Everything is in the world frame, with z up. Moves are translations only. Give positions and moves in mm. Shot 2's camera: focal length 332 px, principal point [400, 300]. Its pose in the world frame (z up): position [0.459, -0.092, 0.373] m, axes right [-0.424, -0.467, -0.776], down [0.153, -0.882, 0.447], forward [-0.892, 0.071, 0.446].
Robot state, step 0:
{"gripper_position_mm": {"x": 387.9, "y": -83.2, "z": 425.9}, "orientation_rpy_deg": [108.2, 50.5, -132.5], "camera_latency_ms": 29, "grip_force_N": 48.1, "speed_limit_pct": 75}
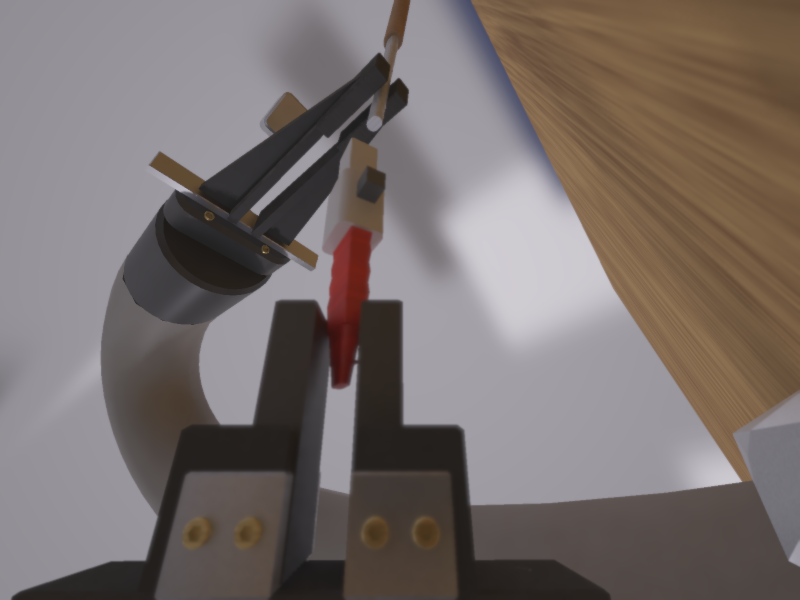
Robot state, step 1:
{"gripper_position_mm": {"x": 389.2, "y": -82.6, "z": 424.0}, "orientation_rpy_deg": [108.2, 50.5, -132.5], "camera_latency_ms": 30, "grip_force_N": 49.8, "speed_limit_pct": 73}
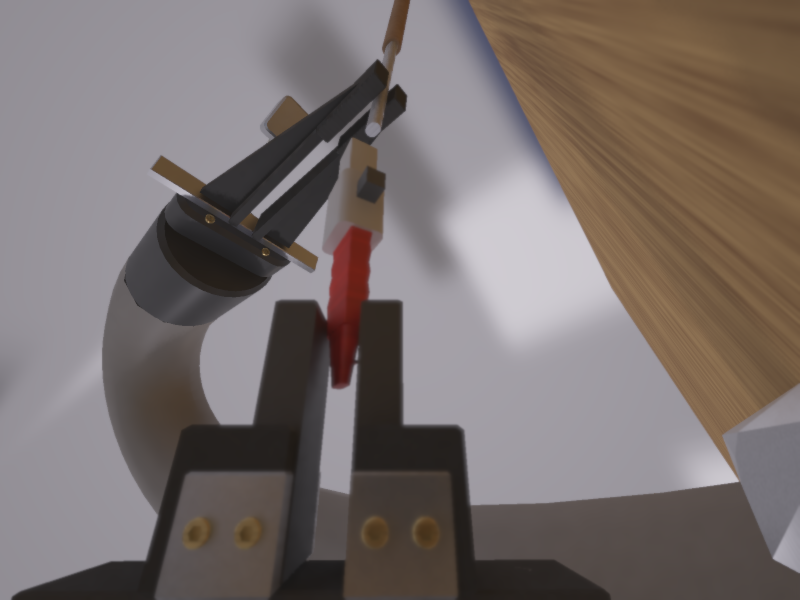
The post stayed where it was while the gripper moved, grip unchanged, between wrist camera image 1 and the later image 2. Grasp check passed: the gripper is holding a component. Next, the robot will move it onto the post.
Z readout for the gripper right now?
424.0
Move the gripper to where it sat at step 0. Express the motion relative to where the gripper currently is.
{"x": -1.3, "y": -0.6, "z": 1.9}
